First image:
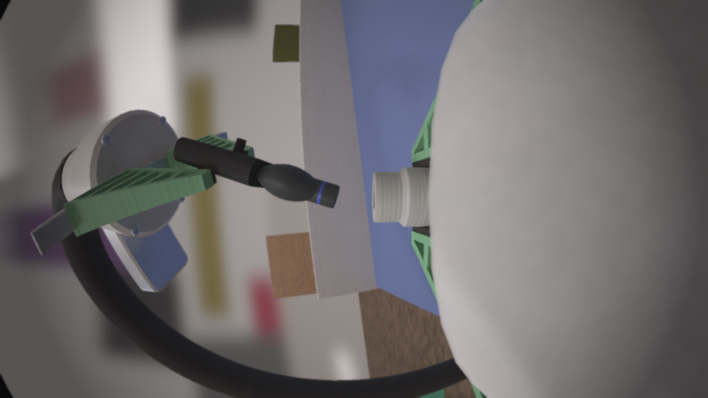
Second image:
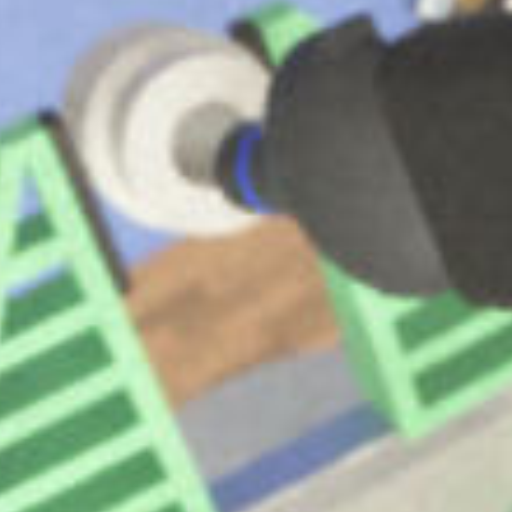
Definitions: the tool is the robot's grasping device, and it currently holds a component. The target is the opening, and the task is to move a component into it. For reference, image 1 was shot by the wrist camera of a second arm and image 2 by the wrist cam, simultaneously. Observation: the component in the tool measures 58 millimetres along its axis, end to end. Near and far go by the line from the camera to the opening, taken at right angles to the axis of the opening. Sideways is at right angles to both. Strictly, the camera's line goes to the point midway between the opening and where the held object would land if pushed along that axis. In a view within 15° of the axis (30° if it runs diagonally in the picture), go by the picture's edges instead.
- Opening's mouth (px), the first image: (374, 196)
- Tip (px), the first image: (336, 197)
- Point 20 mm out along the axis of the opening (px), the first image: (308, 196)
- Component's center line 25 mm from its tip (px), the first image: (263, 174)
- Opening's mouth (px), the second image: (212, 145)
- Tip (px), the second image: (252, 166)
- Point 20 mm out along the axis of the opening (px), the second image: (289, 186)
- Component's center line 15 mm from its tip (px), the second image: (367, 165)
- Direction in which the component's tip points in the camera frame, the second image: [-0.54, -0.01, 0.84]
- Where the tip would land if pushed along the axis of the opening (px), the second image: (211, 144)
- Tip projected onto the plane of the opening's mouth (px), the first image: (373, 197)

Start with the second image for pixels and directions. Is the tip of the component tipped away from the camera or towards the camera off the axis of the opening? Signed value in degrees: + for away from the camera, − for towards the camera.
-9

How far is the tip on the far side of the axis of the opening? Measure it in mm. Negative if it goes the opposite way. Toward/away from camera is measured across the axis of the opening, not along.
0

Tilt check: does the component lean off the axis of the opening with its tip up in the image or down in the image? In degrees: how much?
15° down

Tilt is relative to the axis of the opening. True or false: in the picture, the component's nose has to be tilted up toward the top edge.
True
